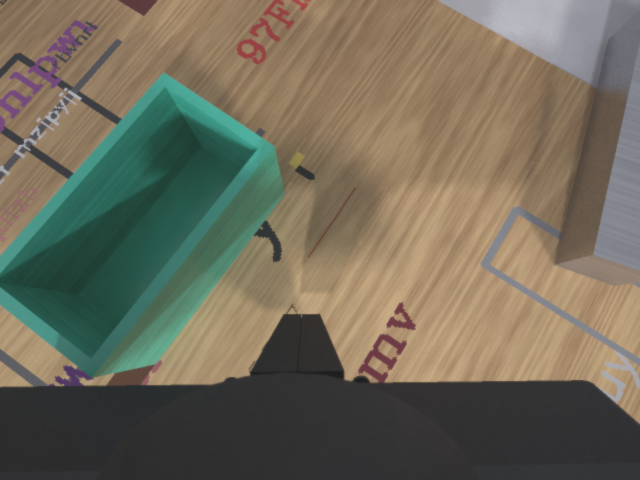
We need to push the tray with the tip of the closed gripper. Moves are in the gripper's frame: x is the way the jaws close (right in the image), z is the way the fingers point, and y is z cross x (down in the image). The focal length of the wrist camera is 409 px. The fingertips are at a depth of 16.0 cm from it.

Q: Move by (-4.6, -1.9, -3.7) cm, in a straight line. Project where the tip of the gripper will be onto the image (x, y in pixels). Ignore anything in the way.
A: (138, 330)

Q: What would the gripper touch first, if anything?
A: Nothing
